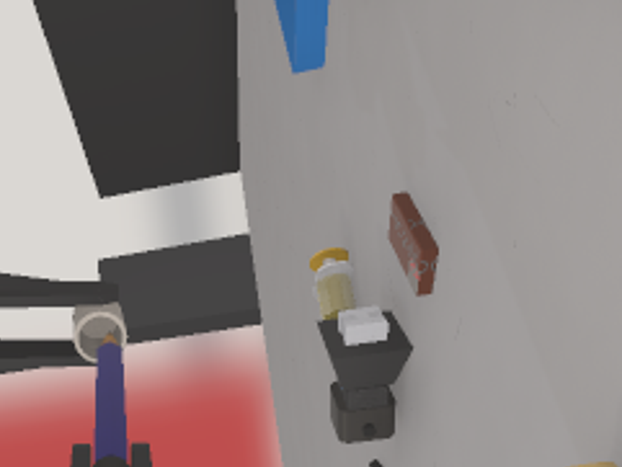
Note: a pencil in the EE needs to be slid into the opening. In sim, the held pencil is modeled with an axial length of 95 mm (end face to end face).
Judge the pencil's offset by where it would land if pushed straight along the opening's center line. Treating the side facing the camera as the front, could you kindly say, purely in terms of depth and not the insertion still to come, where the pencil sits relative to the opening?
In front of it

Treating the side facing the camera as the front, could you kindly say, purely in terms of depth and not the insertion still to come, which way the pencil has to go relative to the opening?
Toward the back

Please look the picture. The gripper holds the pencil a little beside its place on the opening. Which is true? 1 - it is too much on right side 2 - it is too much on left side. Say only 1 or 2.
1

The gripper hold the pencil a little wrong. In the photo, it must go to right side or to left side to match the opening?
Left side

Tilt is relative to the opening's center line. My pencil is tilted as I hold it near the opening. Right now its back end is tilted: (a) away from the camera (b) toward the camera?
a

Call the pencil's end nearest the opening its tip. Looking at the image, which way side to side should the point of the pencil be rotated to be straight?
Left

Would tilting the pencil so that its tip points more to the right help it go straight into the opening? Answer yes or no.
no

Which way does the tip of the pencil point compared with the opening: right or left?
Right
